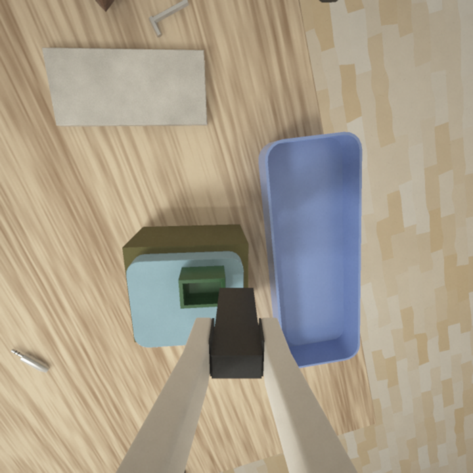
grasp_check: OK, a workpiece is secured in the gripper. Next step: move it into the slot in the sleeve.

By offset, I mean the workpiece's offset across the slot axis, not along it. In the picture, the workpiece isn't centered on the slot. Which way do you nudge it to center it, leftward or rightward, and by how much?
Leftward, 23.7 mm

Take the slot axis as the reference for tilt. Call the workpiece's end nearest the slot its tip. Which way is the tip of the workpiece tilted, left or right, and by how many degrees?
Right, 5.2 degrees

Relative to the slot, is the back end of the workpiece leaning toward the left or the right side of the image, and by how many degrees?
Toward the left side, 5.2 degrees
